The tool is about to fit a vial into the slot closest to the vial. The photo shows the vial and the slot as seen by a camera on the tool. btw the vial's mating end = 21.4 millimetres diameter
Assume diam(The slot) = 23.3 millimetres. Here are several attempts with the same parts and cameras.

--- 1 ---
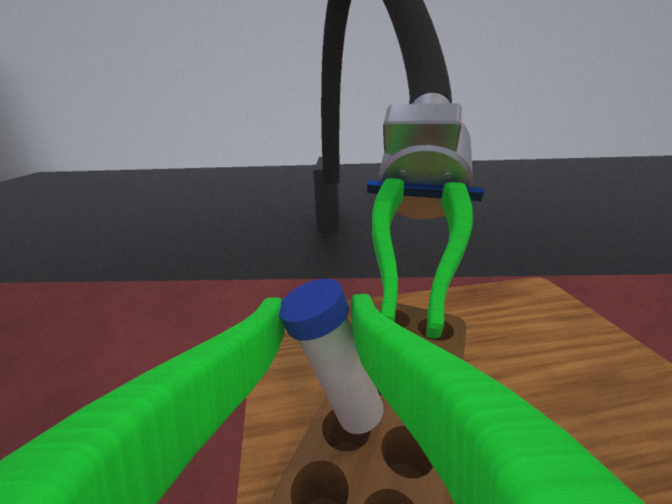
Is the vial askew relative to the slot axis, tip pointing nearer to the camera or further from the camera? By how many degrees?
0 degrees
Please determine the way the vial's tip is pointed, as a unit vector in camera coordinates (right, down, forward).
[0.33, 0.85, 0.41]
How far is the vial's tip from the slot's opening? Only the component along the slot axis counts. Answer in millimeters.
10.3 mm

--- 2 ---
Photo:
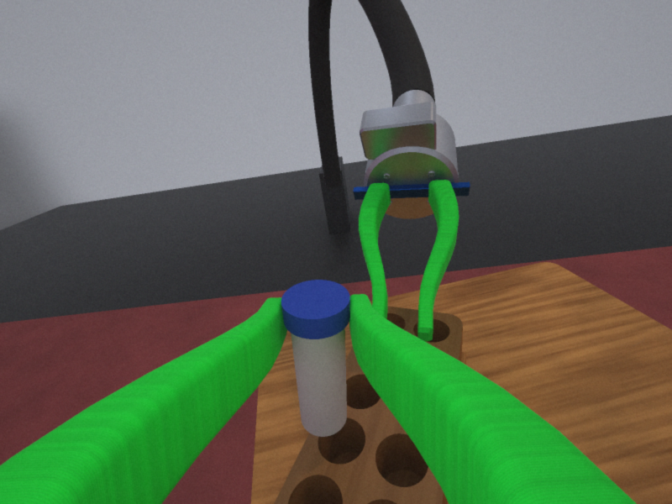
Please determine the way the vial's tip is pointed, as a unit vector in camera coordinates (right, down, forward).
[0.03, 0.90, 0.44]
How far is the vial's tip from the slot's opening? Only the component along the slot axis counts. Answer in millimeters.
16.3 mm

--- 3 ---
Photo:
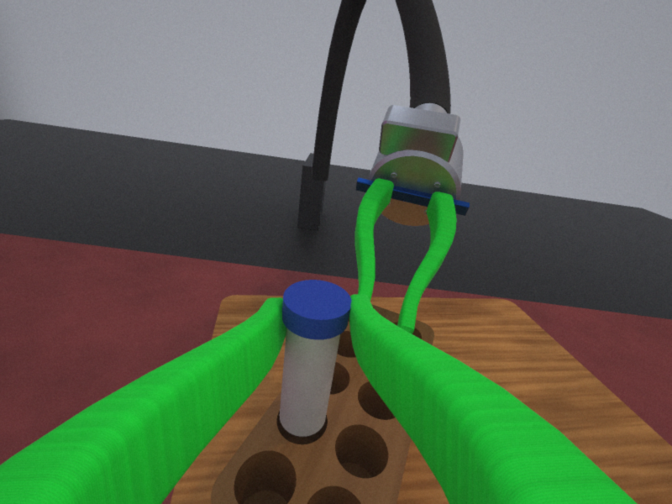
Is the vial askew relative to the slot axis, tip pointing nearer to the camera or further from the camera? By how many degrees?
0 degrees
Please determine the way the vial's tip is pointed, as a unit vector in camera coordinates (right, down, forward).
[-0.13, 0.89, 0.44]
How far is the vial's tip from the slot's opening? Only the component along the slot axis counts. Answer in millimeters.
0.1 mm

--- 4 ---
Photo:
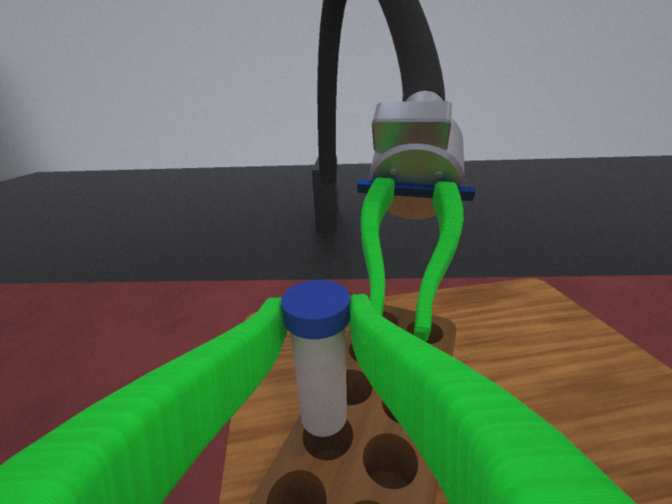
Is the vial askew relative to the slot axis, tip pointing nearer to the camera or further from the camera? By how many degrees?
0 degrees
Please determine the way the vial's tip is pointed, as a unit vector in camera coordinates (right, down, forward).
[0.03, 0.90, 0.44]
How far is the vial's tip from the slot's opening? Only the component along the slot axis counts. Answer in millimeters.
5.8 mm

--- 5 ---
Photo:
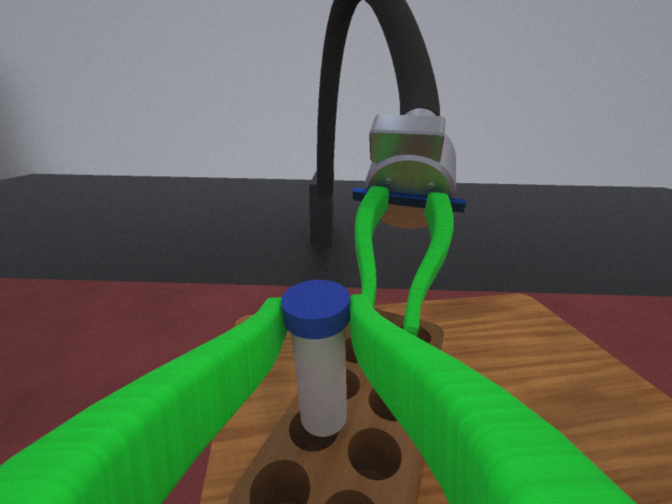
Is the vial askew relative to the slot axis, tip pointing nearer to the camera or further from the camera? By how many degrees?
further, 3 degrees
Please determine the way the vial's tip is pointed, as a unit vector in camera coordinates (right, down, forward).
[0.03, 0.90, 0.44]
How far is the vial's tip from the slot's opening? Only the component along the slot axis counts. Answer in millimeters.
4.8 mm

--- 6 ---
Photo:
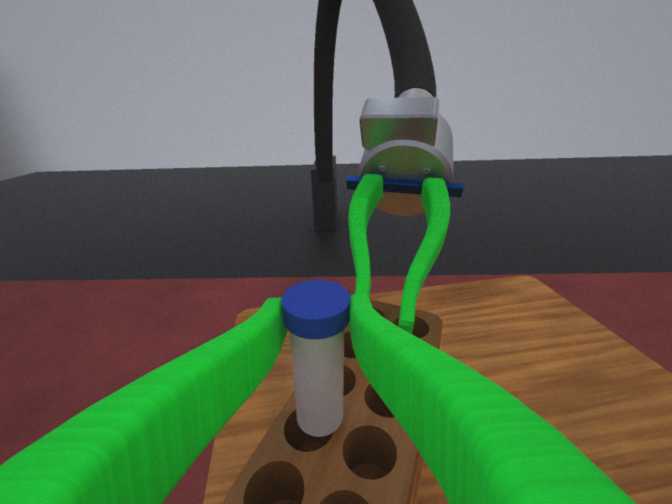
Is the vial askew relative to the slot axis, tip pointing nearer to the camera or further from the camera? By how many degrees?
0 degrees
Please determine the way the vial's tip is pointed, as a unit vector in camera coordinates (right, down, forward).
[0.00, 0.90, 0.44]
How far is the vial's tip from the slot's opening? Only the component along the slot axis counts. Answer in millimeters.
3.2 mm

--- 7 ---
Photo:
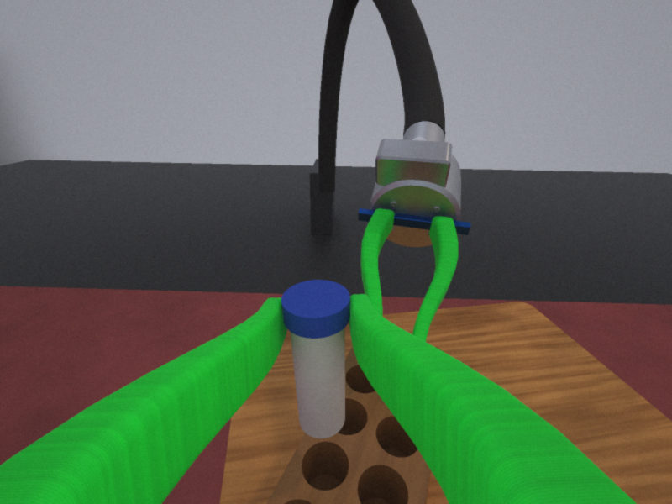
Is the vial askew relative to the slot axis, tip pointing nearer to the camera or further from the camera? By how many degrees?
nearer, 1 degree
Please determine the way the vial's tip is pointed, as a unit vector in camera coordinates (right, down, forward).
[0.02, 0.90, 0.43]
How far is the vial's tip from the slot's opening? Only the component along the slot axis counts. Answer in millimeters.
29.2 mm

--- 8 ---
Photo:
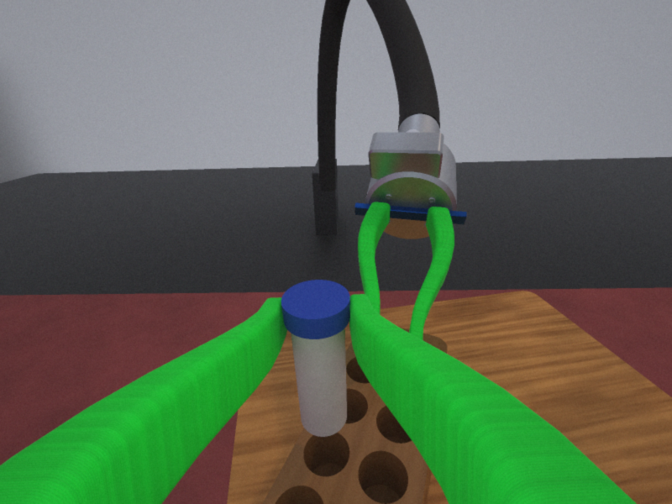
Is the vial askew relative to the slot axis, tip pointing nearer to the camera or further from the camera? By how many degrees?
0 degrees
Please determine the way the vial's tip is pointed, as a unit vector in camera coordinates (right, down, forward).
[0.03, 0.90, 0.44]
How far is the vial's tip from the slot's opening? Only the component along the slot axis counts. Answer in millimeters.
27.0 mm
